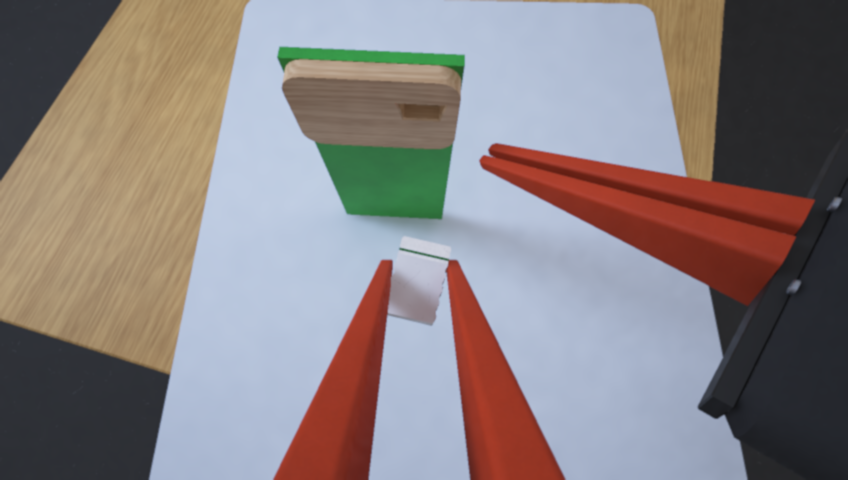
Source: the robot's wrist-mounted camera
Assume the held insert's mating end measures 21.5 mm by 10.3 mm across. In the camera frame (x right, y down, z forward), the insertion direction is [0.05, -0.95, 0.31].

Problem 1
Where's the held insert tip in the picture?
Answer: (426, 244)

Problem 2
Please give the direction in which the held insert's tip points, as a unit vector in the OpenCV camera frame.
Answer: [0.23, -0.94, 0.26]

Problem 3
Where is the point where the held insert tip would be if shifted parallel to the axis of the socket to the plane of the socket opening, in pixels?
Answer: (433, 117)

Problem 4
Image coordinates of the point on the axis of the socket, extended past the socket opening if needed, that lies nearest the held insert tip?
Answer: (413, 241)

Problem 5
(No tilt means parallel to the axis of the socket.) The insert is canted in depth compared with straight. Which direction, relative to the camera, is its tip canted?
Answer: Toward the camera

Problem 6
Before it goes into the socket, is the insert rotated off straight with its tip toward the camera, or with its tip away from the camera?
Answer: It's rotated with its tip toward the camera.

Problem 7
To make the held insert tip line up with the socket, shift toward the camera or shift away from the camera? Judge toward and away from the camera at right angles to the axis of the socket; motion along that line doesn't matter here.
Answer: toward

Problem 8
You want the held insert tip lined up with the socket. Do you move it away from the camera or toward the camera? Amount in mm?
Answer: toward, 4 mm

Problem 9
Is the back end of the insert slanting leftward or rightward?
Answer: It slants leftward.

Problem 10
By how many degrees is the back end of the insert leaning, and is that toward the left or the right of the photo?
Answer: 10°, toward the left.

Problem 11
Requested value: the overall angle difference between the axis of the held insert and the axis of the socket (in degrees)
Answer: 11 deg
